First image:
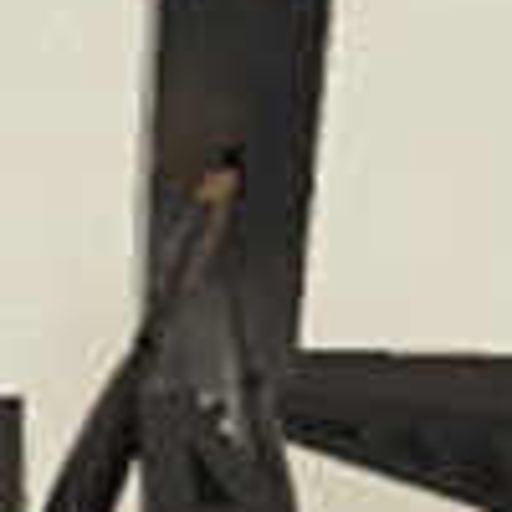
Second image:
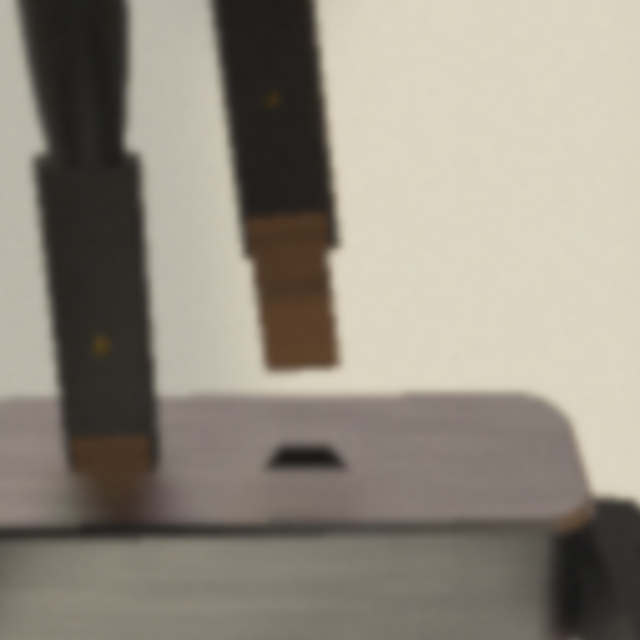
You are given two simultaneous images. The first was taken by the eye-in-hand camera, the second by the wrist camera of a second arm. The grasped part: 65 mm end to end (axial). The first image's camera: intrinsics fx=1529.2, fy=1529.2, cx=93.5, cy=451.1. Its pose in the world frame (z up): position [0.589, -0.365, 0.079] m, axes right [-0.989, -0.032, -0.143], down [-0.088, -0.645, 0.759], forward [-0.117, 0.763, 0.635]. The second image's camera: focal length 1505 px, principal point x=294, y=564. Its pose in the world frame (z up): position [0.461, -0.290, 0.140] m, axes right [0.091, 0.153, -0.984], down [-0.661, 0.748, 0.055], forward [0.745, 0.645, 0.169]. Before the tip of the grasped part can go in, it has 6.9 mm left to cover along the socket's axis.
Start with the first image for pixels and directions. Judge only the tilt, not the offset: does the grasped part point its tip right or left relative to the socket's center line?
Right
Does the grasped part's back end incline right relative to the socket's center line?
No
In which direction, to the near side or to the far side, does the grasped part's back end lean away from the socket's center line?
Far side
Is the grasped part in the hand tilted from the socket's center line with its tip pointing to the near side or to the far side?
Near side
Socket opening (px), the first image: x=235, y=169
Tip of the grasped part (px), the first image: x=218, y=191
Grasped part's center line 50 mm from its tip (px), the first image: x=93, y=476
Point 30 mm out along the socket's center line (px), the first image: x=264, y=286
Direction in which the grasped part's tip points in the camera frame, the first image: [0.26, -0.59, 0.77]
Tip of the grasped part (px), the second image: x=305, y=366
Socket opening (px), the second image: x=305, y=457
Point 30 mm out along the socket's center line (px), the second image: x=308, y=91
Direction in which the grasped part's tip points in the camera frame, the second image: [0.12, 0.91, 0.40]
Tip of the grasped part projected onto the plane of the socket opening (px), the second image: x=304, y=439
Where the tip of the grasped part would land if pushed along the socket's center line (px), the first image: x=213, y=168
